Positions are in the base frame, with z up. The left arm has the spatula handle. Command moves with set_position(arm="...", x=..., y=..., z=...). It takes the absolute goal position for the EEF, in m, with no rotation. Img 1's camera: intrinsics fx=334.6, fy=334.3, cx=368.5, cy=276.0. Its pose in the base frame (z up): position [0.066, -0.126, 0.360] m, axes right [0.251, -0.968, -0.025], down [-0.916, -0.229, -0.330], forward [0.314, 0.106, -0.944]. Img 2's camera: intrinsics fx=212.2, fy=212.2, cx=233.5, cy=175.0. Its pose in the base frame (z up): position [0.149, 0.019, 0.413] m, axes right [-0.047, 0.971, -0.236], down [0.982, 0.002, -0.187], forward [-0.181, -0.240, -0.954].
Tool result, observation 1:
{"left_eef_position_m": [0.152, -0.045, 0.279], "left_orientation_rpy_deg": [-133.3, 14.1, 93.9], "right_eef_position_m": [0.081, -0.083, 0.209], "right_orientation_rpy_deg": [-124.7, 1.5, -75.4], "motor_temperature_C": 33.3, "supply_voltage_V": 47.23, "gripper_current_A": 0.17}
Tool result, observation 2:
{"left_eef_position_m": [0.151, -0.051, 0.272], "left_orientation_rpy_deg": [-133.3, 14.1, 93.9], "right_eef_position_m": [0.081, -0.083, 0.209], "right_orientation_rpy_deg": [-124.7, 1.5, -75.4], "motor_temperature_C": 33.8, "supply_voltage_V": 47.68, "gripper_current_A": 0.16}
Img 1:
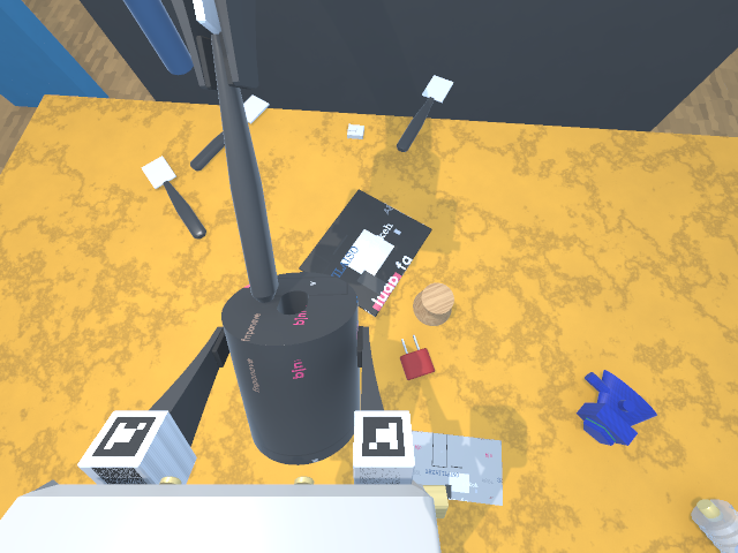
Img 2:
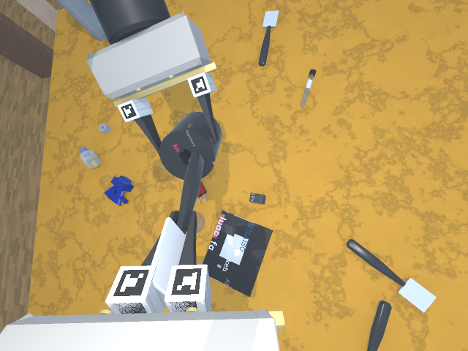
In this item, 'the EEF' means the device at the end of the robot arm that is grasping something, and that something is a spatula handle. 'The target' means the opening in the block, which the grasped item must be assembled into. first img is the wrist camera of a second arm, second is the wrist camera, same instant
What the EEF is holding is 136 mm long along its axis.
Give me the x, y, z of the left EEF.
[0.151, -0.051, 0.272]
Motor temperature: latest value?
33.8 C
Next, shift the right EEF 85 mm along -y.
set_position(arm="right", x=0.081, y=-0.168, z=0.209)
